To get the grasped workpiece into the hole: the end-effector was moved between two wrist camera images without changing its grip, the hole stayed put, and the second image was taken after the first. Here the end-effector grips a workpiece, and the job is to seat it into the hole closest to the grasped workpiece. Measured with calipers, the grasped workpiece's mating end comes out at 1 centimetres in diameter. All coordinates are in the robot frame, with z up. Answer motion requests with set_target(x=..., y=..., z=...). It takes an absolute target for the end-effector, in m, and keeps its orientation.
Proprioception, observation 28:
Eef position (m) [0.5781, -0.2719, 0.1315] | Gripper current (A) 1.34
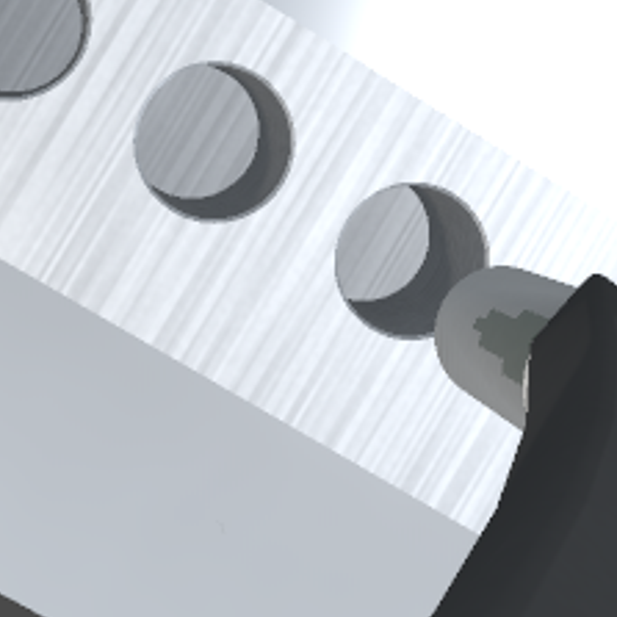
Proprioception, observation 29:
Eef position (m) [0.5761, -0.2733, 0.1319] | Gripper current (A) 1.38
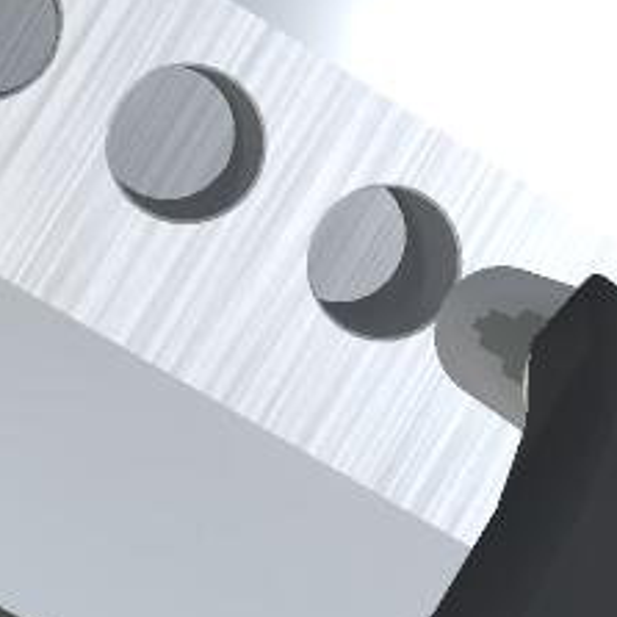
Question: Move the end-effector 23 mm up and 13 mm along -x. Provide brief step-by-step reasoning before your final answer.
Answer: Now at [0.5761, -0.2733, 0.1319]
Move by [-0.0130, 0.0000, 0.0230]
x: 0.5761 - 0.0130 = 0.5631
y: -0.2733 + 0.0000 = -0.2733
z: 0.1319 + 0.0230 = 0.1549
So: set_target(x=0.5631, y=-0.2733, z=0.1549)
